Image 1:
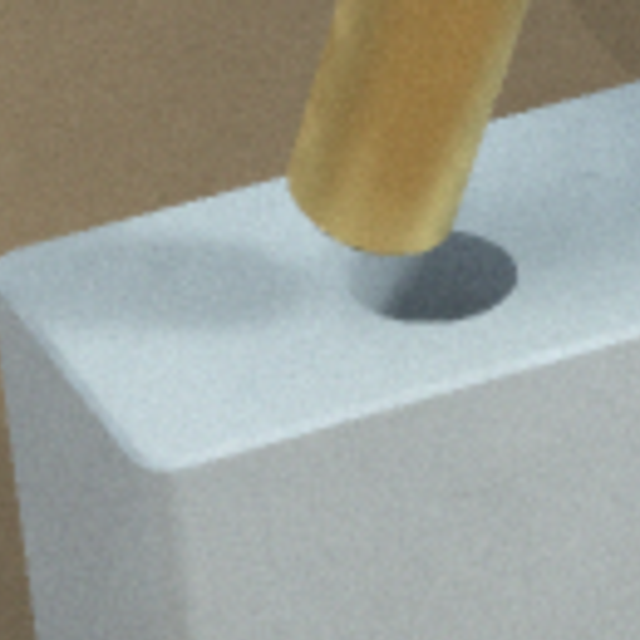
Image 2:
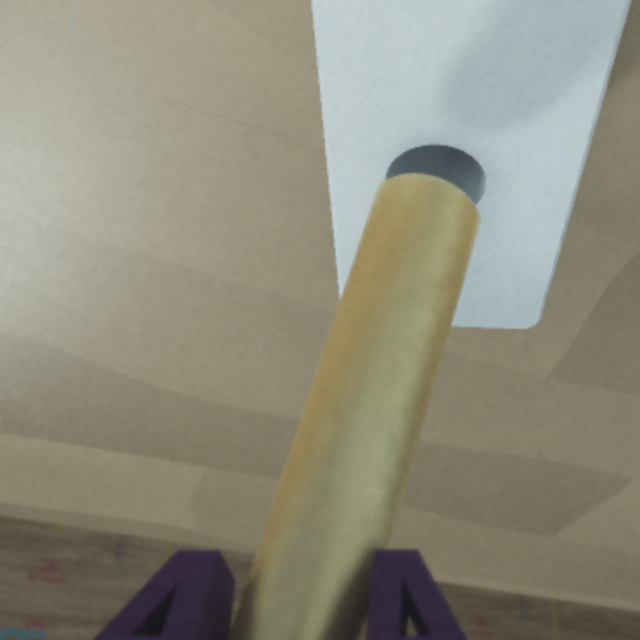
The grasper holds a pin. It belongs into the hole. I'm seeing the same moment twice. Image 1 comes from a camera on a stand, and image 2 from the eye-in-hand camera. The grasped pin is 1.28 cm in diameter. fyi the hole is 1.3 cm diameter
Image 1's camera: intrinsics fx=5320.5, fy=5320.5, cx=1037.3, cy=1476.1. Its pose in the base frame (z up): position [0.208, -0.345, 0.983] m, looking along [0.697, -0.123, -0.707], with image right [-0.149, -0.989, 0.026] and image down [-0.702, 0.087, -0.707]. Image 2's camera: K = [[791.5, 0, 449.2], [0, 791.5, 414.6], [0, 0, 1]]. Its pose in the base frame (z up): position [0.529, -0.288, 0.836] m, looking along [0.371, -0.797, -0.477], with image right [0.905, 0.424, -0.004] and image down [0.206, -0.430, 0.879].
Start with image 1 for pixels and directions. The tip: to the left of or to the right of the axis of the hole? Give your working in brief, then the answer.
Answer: Tip at [367, 208], hole at [431, 275]
Gap along the axis ≈ 7.7 mm
Pushed straight in, it lands at [373, 297]
Its miss has a component of 59.2 px to the left
Scale that way ≈ 13.31 px/mm
Offset = 59.2 / 13.31 = 4.4 mm
So: Left
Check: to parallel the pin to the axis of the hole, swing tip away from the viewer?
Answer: No
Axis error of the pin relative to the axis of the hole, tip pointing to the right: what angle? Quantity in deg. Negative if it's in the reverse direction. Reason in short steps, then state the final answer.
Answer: Tip at [367, 208]
10 mm back along its center line: [400, 103]
If it were straight, that would be at [358, 88]
The difference has a component of 41.3 px to the right
At about 13.78 px/mm, that's 41.3 / 13.78 = 3.0 mm
Its tail end leans asin(3.0 / 10) = 17° that way, so its tip points to the left
So: -17
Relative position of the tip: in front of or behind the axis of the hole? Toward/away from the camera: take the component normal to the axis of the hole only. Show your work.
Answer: Image 1: tip at [367, 208], hole at [431, 275]
Image 2: tip at [431, 199], hole at [435, 183]
Let g be the gap along the axis, d the offset away from image 1's camera, and s the offset to the right in image 1
s ≈ -4.4 mm
In image 1 it looks 5.1 mm out along the axis: 0.85 g + 0.53 d = 5.1
In image 2 it looks -0.5 mm across the axis (right is positive): 0.91 d - 0.42 s = -0.5
Solving: g = 7.6 mm, d = -2.6 mm
So: In front
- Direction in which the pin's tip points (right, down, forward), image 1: [-0.34, 0.59, 0.73]
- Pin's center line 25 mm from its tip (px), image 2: [371, 394]
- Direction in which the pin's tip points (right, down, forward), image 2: [0.26, -0.93, 0.27]
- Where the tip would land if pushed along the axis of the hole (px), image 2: [432, 153]
